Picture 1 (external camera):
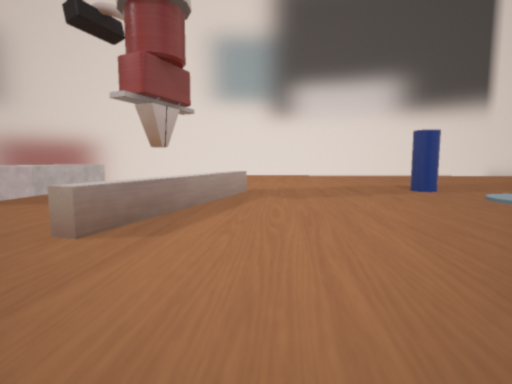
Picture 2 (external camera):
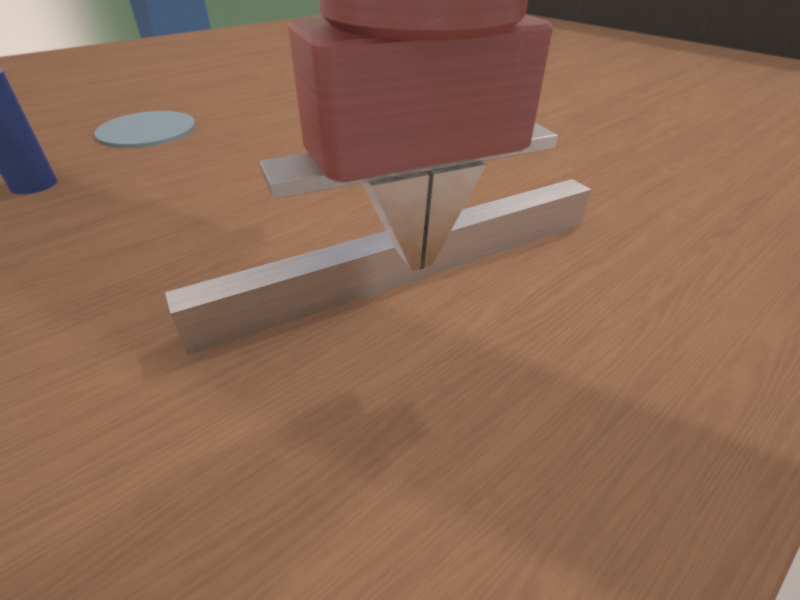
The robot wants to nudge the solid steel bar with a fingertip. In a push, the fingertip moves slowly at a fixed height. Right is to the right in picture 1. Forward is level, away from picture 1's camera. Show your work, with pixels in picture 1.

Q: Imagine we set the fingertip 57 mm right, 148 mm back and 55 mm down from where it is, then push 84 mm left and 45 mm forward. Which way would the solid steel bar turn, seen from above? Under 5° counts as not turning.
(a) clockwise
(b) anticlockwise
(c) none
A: Center of mass: (191, 189)
Path: (175, 218) to (89, 208)
Looking along the push, its line passes 80 mm left of the center of mass.
Pushing on the left turns it clockwise.
Answer: a
